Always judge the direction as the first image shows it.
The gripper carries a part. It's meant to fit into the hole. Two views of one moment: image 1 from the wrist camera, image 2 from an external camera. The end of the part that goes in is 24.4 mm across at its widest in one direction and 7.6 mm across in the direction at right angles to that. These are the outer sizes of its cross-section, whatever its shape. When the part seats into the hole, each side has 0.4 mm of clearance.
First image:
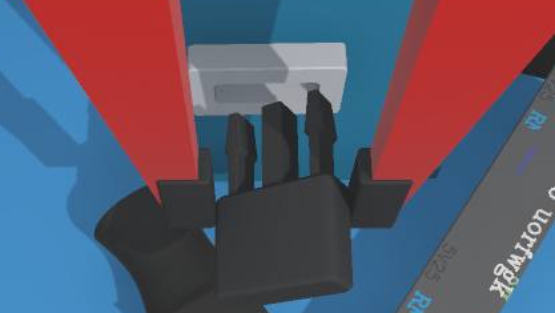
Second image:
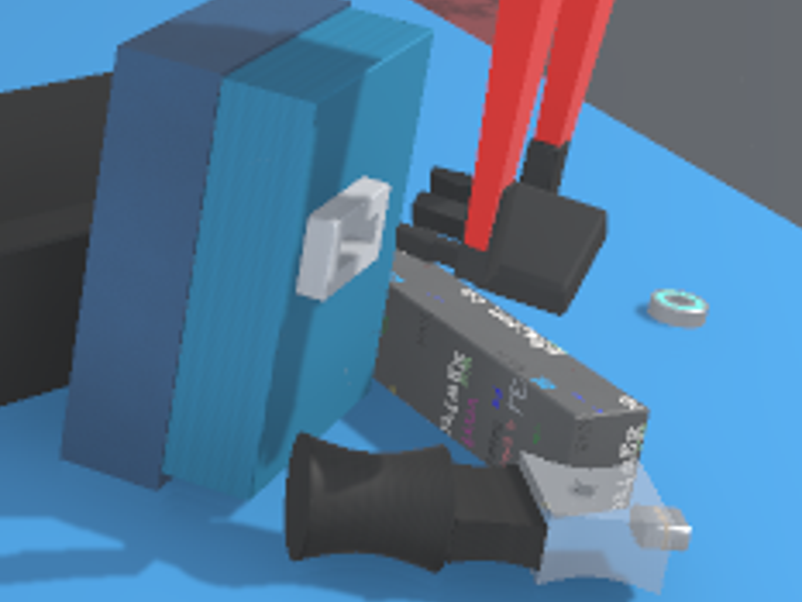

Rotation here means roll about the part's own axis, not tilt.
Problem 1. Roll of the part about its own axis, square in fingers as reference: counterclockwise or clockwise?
counterclockwise
